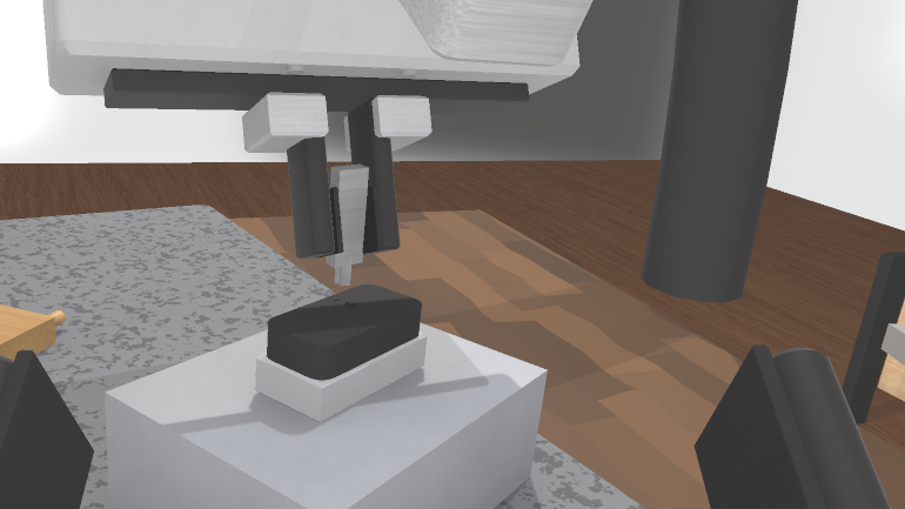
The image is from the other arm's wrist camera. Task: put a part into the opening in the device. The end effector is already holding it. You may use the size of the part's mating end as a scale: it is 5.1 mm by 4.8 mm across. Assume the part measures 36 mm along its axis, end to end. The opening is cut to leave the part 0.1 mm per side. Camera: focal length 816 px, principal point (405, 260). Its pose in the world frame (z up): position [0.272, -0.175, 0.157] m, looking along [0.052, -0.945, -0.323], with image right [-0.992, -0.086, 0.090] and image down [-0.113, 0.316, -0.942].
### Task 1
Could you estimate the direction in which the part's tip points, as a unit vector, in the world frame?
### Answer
[-0.01, -0.01, -1.00]
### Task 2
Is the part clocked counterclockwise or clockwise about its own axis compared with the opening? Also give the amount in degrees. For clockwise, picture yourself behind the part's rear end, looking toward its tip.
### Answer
Hard to tell from this view: somewhere between 37.0° clockwise and 4.0° clockwise. A closer look or another angle would help.
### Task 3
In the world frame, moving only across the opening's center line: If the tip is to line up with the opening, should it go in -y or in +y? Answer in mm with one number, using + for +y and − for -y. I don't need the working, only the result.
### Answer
2
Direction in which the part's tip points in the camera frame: [-0.08, 0.94, 0.34]
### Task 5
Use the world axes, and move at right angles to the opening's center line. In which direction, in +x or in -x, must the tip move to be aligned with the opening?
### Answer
-x
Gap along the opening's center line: 6 mm
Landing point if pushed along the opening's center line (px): (341, 301)
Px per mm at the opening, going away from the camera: 1.3
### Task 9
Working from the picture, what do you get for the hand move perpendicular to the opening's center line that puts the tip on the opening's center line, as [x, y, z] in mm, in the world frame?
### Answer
[-2.9, 1.8, 0.0]
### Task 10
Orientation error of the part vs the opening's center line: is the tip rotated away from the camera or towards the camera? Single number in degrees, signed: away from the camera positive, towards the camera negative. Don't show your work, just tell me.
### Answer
0.7
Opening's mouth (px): (350, 304)
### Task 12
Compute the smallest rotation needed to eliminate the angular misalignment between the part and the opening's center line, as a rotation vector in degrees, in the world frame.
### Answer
[1, 0, 0]
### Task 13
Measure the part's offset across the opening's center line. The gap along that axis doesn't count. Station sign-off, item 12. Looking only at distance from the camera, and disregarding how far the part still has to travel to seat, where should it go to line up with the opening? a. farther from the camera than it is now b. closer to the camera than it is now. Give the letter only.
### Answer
b
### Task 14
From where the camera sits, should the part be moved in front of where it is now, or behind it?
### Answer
in front
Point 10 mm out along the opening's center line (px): (352, 273)
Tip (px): (343, 283)
